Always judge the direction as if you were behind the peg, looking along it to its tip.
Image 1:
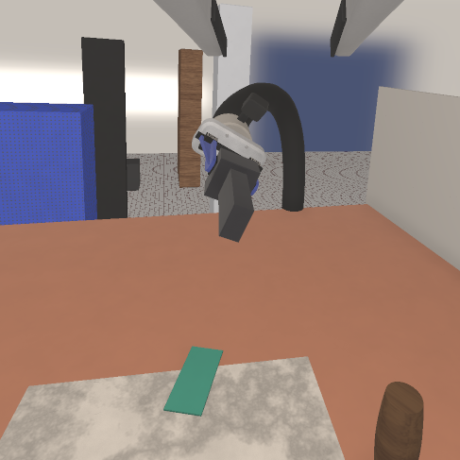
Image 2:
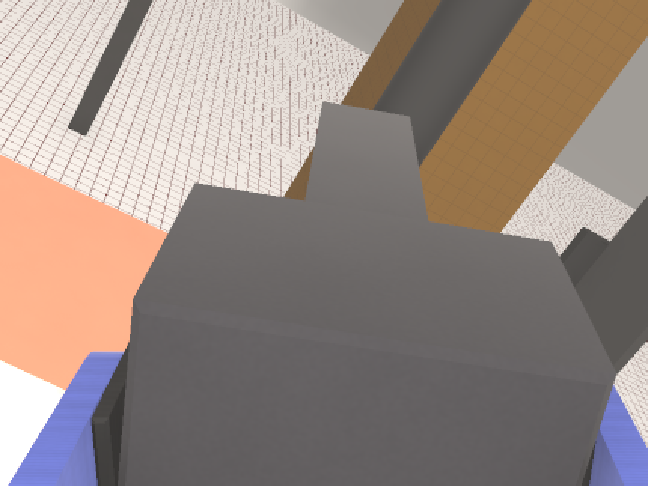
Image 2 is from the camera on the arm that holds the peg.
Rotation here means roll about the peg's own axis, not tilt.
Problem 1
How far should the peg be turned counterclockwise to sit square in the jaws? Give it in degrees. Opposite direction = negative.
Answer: 8.1
